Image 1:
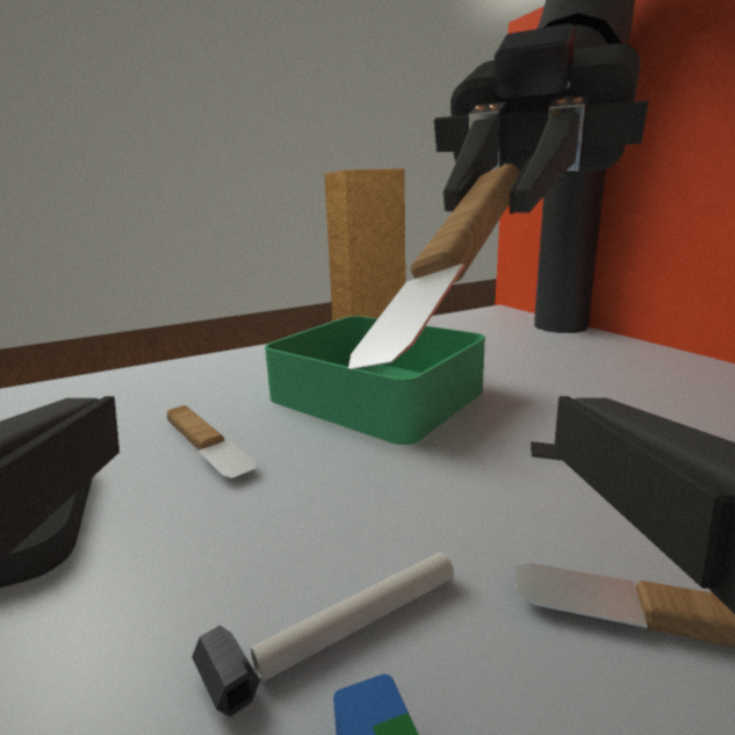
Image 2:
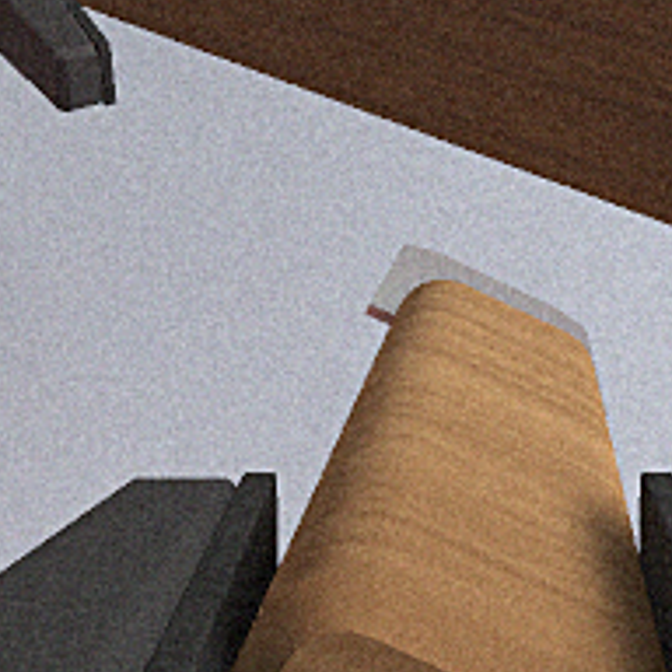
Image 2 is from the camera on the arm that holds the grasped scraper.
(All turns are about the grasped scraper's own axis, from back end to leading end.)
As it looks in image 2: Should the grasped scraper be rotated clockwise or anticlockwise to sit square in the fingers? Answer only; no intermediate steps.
anticlockwise
